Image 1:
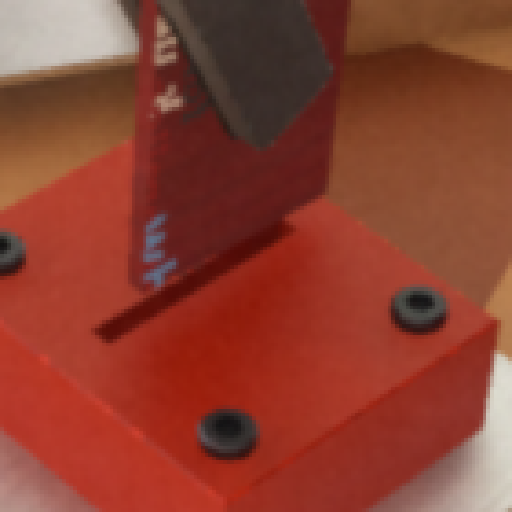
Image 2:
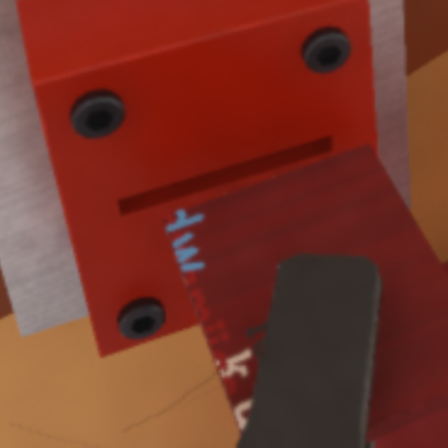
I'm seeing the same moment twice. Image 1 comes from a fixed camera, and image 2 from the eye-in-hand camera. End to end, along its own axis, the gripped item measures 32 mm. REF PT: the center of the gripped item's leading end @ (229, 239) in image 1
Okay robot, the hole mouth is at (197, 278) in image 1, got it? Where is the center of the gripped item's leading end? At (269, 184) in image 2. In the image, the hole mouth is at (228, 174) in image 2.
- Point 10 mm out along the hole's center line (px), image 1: (198, 194)
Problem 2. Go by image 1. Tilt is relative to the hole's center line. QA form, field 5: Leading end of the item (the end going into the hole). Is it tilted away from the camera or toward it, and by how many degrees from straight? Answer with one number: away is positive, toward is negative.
-2°
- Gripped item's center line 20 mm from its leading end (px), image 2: (336, 325)
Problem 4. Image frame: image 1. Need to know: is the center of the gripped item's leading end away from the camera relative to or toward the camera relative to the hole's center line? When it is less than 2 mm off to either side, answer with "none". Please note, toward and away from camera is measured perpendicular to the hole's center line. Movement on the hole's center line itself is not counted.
Away
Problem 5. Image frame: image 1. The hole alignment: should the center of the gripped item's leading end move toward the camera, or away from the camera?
Toward
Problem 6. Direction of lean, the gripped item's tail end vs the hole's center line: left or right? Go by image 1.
Right
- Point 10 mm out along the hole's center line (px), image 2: (252, 240)
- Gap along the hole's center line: 2.9 mm
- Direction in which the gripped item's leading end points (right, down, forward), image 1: [-0.10, 0.66, 0.75]
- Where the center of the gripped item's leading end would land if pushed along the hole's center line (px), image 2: (262, 166)
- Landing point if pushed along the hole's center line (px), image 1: (229, 262)
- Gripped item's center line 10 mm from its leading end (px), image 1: (237, 151)
